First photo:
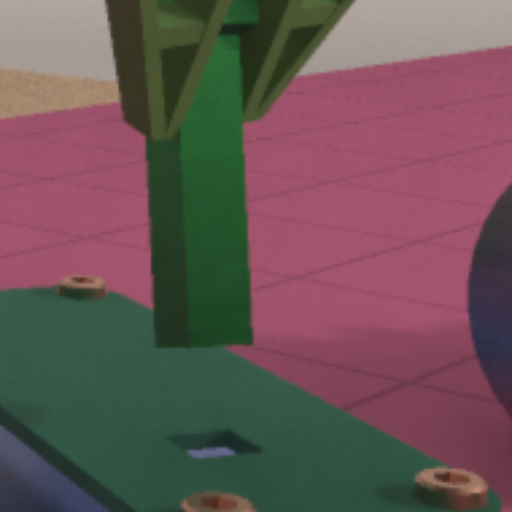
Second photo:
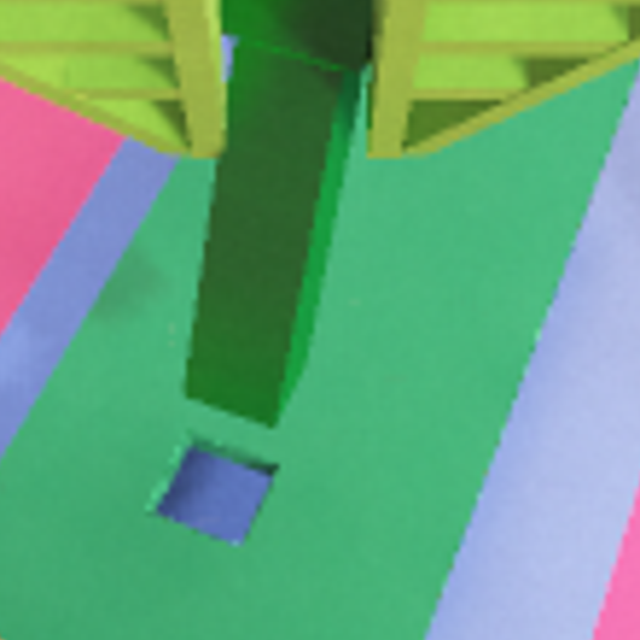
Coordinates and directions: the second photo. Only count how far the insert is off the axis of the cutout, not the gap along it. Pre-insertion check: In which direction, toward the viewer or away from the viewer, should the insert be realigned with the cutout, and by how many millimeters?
Toward the viewer, 4 mm
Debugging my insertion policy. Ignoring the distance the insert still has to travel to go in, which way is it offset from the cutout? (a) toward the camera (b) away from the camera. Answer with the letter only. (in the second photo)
b
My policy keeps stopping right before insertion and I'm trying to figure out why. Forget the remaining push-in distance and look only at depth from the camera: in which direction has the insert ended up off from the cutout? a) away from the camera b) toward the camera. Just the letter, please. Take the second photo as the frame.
a
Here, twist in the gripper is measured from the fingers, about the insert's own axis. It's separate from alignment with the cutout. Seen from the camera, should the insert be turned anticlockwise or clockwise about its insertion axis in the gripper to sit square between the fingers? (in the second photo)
Anticlockwise
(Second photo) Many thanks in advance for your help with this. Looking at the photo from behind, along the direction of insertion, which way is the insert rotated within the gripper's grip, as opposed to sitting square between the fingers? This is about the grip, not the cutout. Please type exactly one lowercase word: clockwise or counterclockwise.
clockwise
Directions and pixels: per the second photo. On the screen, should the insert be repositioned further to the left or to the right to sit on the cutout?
It should be repositioned further to the left.
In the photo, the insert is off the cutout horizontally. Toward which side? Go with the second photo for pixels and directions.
The right side
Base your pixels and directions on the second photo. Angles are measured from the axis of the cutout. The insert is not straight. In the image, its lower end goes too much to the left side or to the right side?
left
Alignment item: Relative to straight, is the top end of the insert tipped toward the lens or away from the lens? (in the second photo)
The top end is tipped 13° away from the lens.
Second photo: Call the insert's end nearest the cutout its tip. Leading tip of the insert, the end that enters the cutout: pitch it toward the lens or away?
Away
